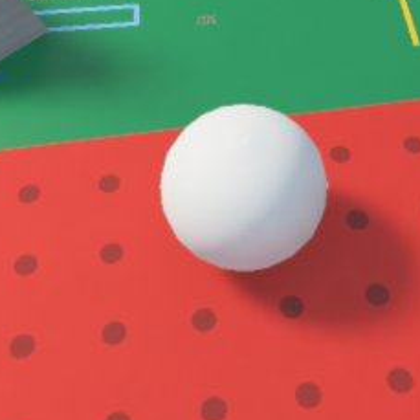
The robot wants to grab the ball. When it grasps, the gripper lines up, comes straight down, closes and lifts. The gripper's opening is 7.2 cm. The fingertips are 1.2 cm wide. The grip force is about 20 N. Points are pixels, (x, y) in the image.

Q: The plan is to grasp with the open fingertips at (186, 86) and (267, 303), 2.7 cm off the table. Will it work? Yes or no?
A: Yes
